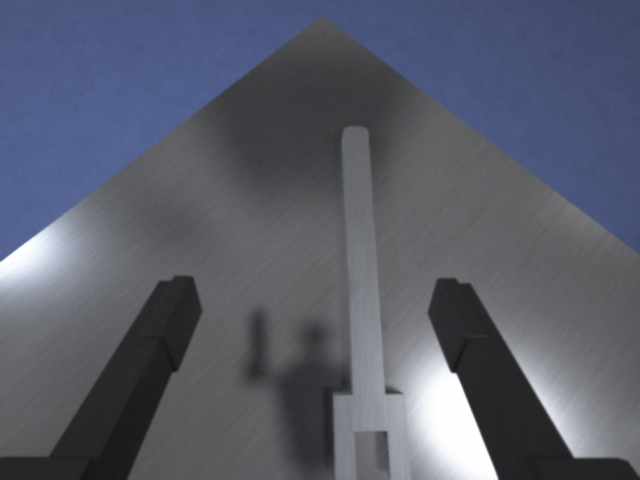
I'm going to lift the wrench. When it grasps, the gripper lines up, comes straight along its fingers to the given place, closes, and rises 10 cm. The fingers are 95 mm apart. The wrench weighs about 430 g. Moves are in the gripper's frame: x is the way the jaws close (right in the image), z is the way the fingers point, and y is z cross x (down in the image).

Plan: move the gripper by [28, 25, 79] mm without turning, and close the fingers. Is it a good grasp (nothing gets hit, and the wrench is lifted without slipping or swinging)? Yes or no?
Yes
